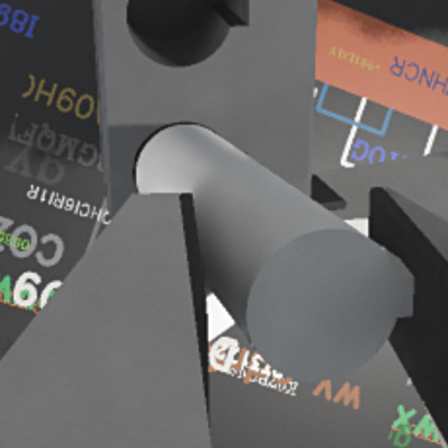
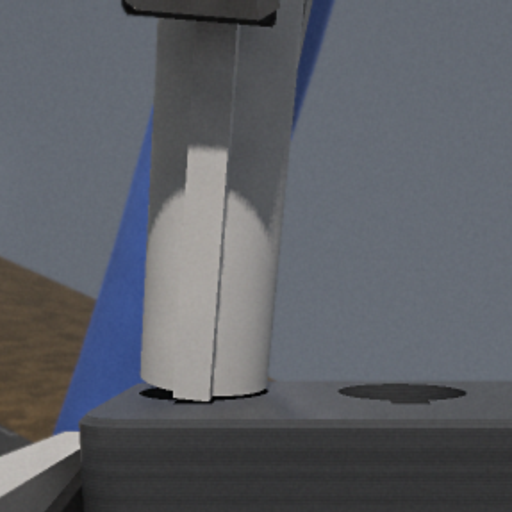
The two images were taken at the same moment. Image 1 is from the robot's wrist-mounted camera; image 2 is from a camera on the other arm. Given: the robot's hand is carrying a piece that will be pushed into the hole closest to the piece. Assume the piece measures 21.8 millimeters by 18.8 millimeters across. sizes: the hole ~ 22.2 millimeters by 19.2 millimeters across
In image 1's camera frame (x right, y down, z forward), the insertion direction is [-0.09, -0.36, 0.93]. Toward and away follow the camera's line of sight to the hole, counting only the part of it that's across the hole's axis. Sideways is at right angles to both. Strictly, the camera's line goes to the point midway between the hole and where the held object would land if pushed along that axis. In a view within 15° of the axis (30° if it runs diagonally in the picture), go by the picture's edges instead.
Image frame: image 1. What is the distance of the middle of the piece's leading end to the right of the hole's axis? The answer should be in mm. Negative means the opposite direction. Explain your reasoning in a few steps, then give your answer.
Leading end at (184, 173), hole at (182, 169)
Gap along the axis ≈ 1.9 mm
Pushed straight in, it lands at (183, 169)
Its miss has a component of 0.7 px right
Scale that way ≈ 5.22 px/mm
Offset = 0.7 / 5.22 = 0.1 mm
Final answer: 0.1
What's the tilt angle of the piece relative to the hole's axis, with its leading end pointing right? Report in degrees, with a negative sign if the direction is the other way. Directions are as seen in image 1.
-8
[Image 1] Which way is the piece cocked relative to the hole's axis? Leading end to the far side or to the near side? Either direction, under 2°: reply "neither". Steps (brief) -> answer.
Leading end at (184, 173)
50 mm back along its center line: (271, 256)
If it were straight, that would be at (231, 296)
The difference has a component of 22.2 px to the near side
At about 6.47 px/mm, that's 22.2 / 6.47 = 3.4 mm
Its rear end leans asin(3.4 / 50) = 4° that way, so its leading end points to the far side
Final answer: far side
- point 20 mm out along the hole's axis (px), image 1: (197, 209)
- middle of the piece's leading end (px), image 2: (204, 378)
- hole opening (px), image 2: (204, 391)
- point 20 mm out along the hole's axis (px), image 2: (201, 255)
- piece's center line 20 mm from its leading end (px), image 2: (214, 242)
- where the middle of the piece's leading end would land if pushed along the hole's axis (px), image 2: (204, 391)
